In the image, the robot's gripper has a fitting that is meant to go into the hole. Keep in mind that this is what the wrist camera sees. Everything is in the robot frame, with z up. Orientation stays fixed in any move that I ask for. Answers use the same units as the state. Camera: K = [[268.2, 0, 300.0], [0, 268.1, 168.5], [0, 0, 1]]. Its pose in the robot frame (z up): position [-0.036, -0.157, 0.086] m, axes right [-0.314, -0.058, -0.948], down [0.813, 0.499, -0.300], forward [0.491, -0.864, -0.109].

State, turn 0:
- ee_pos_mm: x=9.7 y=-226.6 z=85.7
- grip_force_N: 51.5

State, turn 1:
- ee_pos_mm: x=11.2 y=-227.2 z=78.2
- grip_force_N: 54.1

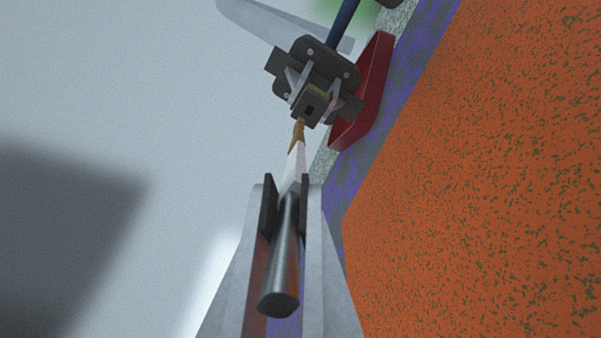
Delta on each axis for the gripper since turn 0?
x=1.5 y=-0.6 z=-7.5

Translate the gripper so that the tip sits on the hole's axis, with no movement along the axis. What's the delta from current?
x=1.9 y=0.2 z=-3.4

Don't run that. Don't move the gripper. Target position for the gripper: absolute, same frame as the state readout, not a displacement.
x=11.2 y=-227.2 z=78.2

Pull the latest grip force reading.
54.1 N
